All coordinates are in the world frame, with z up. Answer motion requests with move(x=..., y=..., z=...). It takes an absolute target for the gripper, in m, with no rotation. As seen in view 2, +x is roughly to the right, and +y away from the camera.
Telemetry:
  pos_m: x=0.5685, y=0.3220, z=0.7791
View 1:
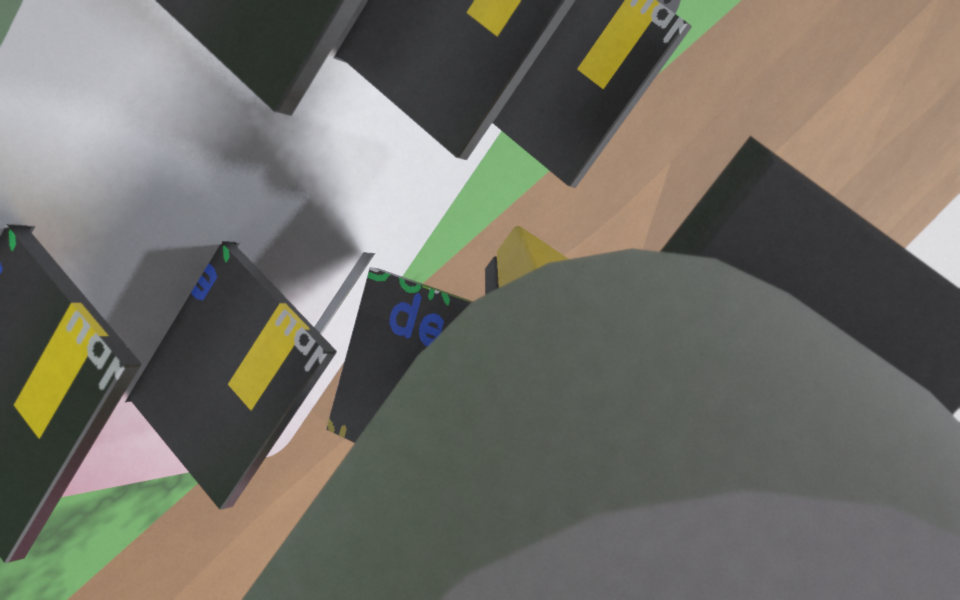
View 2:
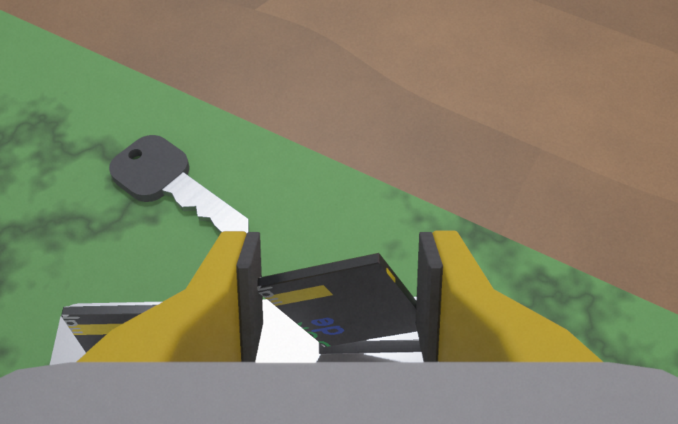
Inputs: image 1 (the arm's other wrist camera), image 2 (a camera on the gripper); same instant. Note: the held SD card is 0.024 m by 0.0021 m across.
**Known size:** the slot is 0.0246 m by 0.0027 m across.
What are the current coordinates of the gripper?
x=0.5685, y=0.3220, z=0.7791
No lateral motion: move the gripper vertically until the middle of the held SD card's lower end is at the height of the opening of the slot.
move(x=0.5685, y=0.3220, z=0.7730)
